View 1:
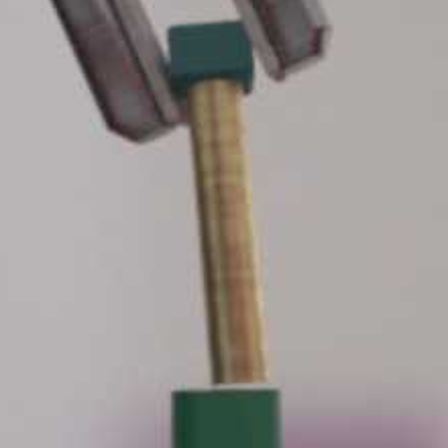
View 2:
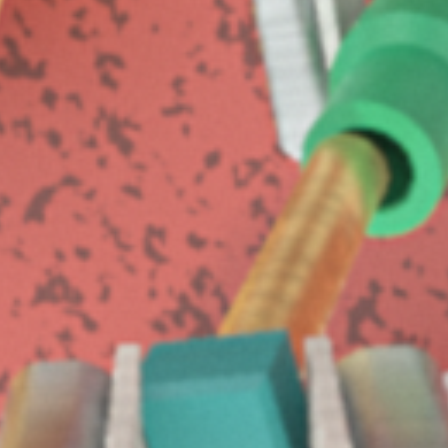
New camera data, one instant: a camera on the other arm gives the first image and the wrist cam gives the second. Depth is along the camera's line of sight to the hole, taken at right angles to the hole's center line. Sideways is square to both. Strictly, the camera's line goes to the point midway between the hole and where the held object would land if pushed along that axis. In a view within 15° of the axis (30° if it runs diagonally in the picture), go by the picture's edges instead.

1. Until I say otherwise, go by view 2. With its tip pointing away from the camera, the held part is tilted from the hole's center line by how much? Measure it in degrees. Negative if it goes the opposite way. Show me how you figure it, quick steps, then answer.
If it were straight, the held part would be seen about 31° from end-on
It's seen about 29° from end-on
Its tail end leans 31 - 29 = 2° nearer to the camera, so its tip points further from the camera
Final answer: 2

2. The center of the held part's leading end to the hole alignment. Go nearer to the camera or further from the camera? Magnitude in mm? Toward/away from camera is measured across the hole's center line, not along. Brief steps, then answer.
View 2: tip at (348, 171), hole at (370, 169)
View 1: tip at (240, 382), hole at (225, 390)
Let g be the gap along the axis, d the offset away from view 2's camera, and s the offset to the right in view 2
s ≈ -1.0 mm
In view 2 it looks 0.8 mm out along the axis: 0.51 g + 0.86 d + 0.01 s = 0.8
In view 1 it looks 0.6 mm out along the axis: 1.0 g - 0.01 d - 0.01 s = 0.6
Solving: g = 0.6 mm, d = 0.6 mm
Final answer: 0.6 mm nearer

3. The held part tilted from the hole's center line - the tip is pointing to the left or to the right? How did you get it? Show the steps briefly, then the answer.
Tip at (348, 171)
20 mm back along its center line: (266, 342)
If it were straight, that would be at (239, 342)
The difference has a component of 23.1 px to the right
At about 19.8 px/mm, that's 23.1 / 19.8 = 1.2 mm
Its tail end leans asin(1.2 / 20) = 3° that way, so its tip points to the left
Final answer: Left

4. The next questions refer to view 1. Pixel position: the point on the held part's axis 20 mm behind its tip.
(218, 145)

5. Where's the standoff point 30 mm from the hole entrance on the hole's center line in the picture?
(220, 39)

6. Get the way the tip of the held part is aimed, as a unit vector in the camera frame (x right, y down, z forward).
[0.09, 0.97, -0.23]

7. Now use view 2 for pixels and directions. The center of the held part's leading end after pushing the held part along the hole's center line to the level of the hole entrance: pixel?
(350, 167)

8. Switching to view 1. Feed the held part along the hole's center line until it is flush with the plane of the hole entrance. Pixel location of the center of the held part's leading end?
(240, 389)
